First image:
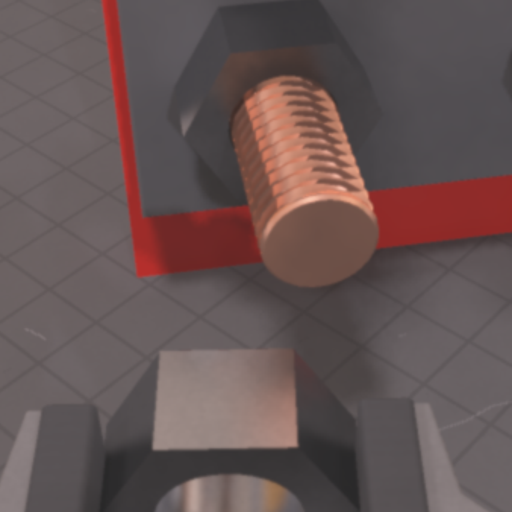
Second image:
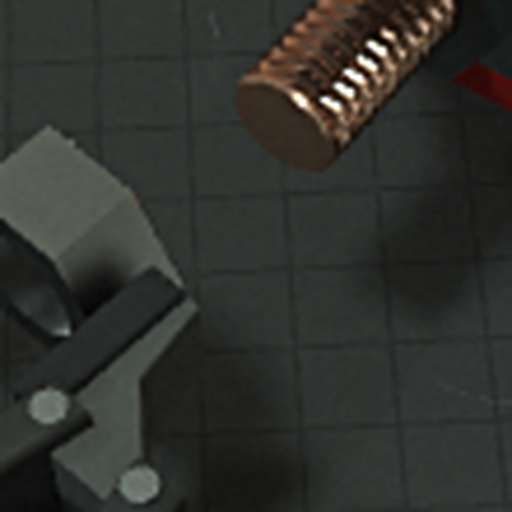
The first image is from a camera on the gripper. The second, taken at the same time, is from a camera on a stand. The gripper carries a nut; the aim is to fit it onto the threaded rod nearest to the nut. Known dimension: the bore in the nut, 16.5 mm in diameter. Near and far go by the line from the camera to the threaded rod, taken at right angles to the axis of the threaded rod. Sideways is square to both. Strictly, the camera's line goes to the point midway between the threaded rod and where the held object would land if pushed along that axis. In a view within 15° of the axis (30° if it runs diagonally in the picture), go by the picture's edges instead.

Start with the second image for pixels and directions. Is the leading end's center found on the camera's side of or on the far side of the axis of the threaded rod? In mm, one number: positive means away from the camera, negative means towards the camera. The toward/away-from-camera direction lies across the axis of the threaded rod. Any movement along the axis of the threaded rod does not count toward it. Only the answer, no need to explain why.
14.8
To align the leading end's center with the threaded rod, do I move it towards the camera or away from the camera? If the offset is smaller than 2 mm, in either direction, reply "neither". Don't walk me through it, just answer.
Towards
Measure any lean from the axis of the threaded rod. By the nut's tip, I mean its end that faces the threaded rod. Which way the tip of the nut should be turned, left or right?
It should be turned to the left.
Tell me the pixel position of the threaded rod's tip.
x=281, y=126
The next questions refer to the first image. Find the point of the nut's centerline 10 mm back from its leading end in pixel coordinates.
x=230, y=491
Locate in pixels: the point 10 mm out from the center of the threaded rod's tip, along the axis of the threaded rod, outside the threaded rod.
x=336, y=297
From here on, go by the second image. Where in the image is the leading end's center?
x=102, y=216
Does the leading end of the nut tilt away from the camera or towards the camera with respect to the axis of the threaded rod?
Towards
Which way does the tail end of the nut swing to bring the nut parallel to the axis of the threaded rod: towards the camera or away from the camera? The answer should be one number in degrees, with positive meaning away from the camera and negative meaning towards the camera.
-6
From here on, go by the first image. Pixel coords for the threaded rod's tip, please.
x=320, y=244
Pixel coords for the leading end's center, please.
x=231, y=419
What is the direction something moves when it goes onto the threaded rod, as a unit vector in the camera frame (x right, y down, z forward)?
[-0.15, -0.63, 0.76]
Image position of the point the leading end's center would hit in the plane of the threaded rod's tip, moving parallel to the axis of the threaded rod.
x=212, y=312
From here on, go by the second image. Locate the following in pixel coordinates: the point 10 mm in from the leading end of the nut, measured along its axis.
x=44, y=265
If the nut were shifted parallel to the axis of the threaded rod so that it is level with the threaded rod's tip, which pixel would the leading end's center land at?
x=191, y=121
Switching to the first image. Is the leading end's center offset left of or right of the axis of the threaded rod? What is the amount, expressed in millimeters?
Left, 15.7 mm
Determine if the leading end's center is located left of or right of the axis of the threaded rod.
Left
